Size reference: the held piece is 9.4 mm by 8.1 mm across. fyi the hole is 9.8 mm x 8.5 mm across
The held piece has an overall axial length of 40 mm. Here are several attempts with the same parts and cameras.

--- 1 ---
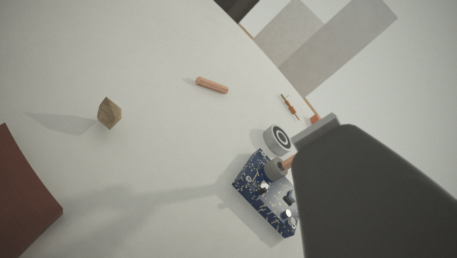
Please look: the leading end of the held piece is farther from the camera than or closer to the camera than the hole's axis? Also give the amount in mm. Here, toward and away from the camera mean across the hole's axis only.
Farther, 0.5 mm

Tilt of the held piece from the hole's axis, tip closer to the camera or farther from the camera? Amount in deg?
0°

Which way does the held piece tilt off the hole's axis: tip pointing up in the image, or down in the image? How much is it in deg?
0°

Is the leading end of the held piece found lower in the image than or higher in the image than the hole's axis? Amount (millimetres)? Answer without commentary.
Lower, 1.7 mm
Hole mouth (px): [281, 166]

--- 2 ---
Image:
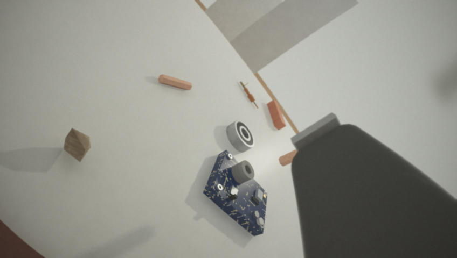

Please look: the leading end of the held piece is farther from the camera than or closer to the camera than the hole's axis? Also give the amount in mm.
Farther, 5.2 mm

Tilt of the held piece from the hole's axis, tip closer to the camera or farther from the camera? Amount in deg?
Farther, 4°

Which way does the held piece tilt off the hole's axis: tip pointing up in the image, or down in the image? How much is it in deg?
Up, 3°

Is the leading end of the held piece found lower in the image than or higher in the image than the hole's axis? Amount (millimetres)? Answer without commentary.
Lower, 7.4 mm
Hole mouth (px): [248, 169]

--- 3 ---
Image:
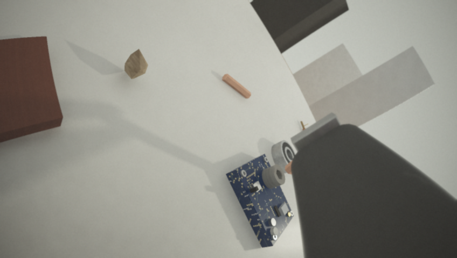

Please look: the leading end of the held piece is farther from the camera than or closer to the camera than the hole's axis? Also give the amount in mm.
Farther, 4.3 mm

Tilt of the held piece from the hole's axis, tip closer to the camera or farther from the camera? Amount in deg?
Farther, 4°

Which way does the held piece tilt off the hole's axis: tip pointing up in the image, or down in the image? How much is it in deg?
Down, 17°

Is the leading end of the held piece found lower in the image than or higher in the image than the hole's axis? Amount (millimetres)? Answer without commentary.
Higher, 0.2 mm
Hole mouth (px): [279, 174]

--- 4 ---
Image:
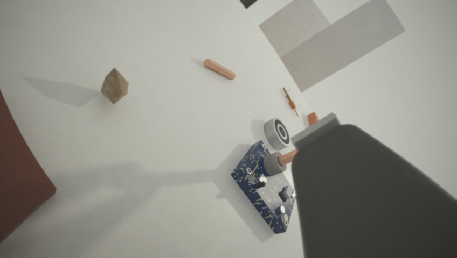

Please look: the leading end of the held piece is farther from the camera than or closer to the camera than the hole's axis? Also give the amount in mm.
0.0 mm

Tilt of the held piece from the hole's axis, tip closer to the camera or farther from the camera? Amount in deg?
0°

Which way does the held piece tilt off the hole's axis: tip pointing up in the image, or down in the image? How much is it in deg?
0°

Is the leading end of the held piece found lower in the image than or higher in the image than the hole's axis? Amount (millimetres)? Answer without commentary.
0.0 mm
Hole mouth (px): [280, 161]

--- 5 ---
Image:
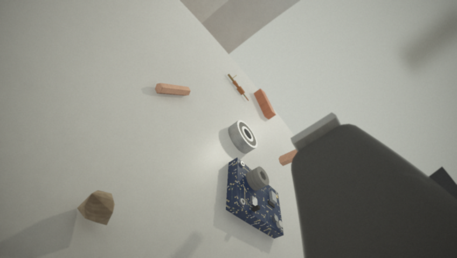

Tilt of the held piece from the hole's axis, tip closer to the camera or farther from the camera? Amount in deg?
Farther, 8°

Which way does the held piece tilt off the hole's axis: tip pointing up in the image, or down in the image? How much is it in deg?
Up, 6°

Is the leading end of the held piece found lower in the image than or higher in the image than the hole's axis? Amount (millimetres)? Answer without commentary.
Higher, 3.6 mm
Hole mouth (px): [263, 175]

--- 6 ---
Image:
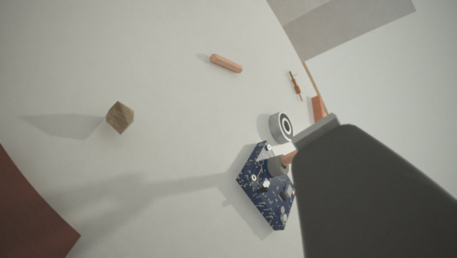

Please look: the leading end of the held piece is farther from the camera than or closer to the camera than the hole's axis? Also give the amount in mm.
Closer, 1.9 mm

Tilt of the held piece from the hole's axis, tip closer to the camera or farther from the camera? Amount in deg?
Farther, 6°

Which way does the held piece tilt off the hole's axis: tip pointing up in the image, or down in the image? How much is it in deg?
Down, 9°

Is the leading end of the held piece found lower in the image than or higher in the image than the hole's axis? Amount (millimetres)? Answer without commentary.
Higher, 2.6 mm
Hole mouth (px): [284, 164]

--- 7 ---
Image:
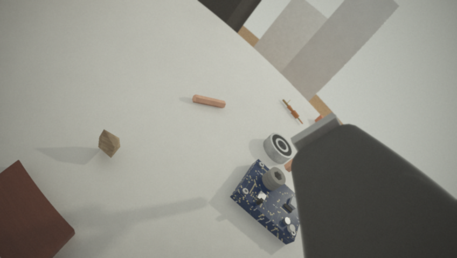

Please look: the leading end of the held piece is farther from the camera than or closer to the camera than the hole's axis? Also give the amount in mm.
Farther, 1.4 mm

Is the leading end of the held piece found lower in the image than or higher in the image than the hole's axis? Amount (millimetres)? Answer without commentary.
Higher, 0.5 mm
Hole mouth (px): [278, 175]

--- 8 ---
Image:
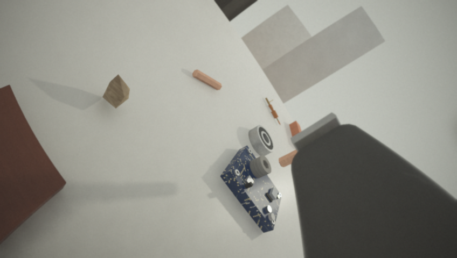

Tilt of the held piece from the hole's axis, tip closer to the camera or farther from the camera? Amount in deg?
0°

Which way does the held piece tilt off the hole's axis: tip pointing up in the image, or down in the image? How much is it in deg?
0°

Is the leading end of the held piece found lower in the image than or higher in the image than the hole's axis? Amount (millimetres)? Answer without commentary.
Lower, 4.8 mm
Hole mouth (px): [266, 164]
